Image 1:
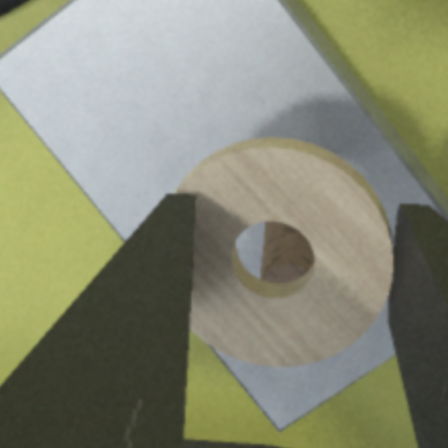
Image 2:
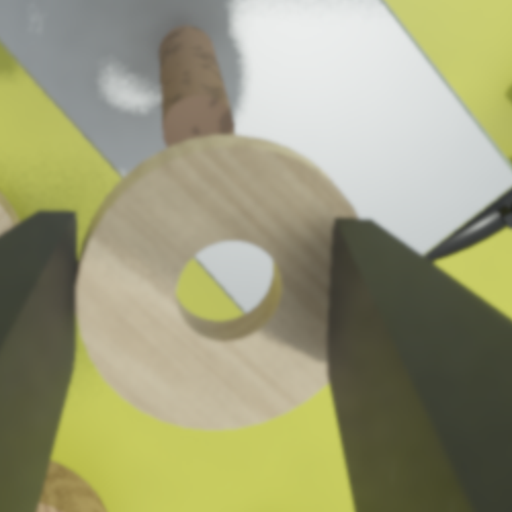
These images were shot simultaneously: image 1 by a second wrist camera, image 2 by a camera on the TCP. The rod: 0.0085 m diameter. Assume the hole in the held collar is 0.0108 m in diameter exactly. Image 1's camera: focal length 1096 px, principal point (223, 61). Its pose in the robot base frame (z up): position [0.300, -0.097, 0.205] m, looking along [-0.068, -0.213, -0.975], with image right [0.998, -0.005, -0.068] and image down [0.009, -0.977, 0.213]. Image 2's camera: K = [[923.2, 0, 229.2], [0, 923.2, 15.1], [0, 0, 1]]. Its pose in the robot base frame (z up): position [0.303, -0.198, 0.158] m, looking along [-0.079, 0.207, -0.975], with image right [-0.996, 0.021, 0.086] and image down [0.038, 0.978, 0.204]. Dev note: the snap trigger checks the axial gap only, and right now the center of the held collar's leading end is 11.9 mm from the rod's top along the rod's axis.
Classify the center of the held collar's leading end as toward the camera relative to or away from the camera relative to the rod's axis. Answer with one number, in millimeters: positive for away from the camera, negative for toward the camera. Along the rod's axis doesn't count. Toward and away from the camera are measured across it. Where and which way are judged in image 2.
11.8

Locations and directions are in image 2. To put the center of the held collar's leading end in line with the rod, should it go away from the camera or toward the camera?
Toward

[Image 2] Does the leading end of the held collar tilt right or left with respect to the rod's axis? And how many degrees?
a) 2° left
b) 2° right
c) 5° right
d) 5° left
d

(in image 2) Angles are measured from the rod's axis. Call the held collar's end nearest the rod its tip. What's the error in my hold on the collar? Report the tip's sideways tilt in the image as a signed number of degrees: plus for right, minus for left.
-5°
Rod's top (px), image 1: (288, 291)
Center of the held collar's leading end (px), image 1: (276, 246)
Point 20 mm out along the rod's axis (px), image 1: (286, 357)
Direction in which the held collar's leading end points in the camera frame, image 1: [0.15, -0.25, 0.96]
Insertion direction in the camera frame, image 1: [0.07, -0.21, 0.97]
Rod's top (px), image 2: (199, 130)
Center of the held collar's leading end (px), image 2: (222, 272)
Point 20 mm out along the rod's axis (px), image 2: (210, 199)
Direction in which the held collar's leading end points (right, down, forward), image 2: [-0.16, -0.17, 0.97]
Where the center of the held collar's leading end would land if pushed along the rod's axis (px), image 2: (214, 224)
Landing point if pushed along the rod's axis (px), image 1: (278, 214)
